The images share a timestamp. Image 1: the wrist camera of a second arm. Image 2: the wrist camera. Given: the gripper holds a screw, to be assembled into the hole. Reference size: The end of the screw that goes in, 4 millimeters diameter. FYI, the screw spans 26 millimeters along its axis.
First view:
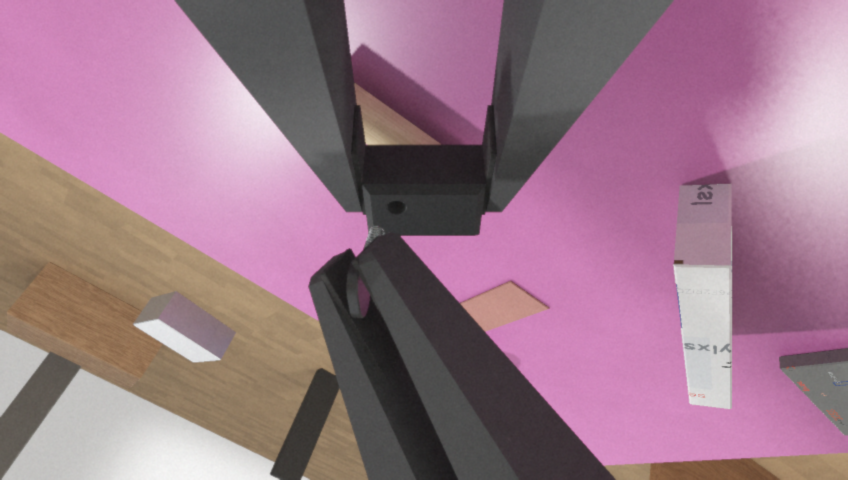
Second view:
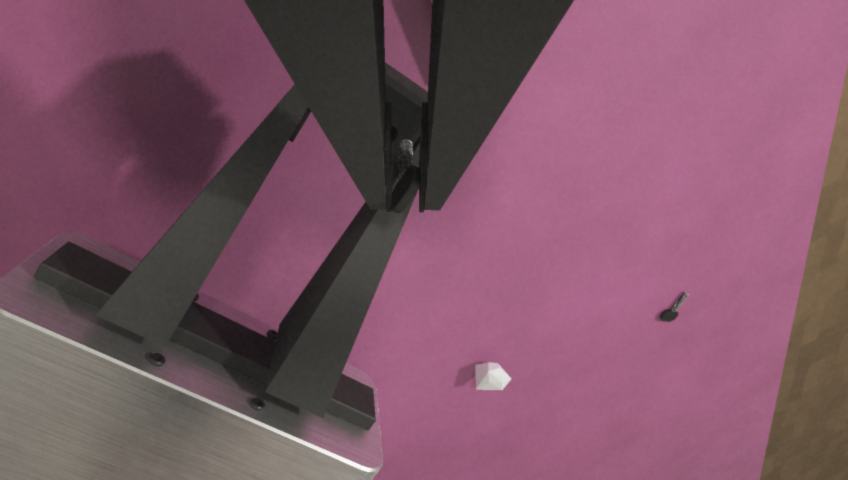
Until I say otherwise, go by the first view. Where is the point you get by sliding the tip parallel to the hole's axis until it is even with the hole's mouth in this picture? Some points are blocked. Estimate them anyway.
[378, 212]
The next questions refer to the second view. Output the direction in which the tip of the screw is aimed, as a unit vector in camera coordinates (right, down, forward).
[-0.01, -0.69, 0.72]
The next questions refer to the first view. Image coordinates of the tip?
[377, 231]
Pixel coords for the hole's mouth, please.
[396, 207]
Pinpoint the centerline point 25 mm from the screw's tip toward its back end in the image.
[354, 303]
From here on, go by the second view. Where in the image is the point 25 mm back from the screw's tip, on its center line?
[405, 200]
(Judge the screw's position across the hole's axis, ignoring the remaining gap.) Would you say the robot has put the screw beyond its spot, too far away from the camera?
Yes
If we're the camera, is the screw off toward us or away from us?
away from us
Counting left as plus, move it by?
5.0 mm
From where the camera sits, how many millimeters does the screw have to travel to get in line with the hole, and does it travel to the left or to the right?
5.0 mm, to the left
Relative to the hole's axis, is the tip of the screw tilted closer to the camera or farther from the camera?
closer
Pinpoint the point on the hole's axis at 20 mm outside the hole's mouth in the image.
[387, 157]
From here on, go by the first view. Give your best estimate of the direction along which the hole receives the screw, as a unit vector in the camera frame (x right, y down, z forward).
[0.00, -0.80, 0.60]
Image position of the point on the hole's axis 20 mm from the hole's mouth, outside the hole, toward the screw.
[393, 272]
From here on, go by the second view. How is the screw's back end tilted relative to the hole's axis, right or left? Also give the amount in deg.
0°
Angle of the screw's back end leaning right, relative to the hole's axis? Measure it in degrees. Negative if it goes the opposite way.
0
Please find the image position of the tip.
[406, 144]
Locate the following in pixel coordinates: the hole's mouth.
[389, 133]
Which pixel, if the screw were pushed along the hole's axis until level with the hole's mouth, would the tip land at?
[405, 137]
